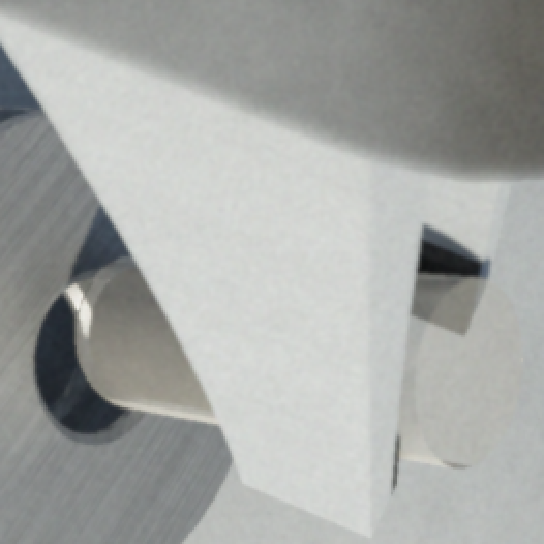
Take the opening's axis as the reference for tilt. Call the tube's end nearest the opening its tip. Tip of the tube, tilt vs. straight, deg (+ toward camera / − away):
-6°
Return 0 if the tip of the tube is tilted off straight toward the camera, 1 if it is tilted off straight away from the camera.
1
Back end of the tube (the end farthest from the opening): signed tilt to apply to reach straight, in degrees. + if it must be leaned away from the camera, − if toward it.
6°
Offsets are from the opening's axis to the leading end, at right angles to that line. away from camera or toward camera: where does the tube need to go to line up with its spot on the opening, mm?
toward camera, 0.7 mm
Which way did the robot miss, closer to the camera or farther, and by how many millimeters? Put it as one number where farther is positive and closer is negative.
+0.7 mm
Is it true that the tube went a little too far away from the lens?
Yes
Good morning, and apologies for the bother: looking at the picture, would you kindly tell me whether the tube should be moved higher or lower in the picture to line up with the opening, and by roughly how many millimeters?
Lower, by 4.4 mm
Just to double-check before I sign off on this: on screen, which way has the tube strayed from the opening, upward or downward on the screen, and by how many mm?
Upward, 4.4 mm
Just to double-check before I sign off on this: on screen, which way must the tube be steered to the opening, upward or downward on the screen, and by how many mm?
Downward, 4.4 mm
